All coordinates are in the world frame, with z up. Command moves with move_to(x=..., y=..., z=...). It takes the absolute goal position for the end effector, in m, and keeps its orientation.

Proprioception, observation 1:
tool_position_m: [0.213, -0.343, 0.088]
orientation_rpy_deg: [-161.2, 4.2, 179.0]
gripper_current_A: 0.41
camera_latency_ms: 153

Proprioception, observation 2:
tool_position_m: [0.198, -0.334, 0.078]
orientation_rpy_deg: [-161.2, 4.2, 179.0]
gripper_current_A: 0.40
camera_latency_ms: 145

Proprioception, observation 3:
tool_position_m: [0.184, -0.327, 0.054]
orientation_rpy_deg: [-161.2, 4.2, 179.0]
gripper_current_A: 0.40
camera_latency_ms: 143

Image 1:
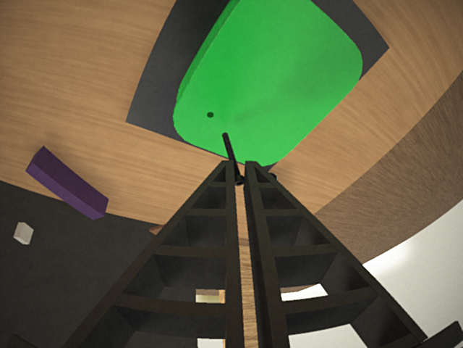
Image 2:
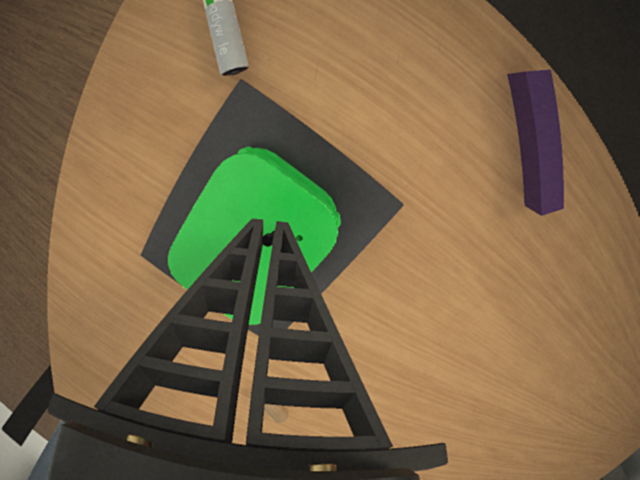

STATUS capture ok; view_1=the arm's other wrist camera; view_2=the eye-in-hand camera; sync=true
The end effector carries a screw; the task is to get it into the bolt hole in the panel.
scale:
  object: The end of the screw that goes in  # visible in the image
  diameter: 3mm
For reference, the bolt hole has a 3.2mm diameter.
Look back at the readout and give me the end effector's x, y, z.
[0.184, -0.327, 0.054]
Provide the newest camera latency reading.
143 ms
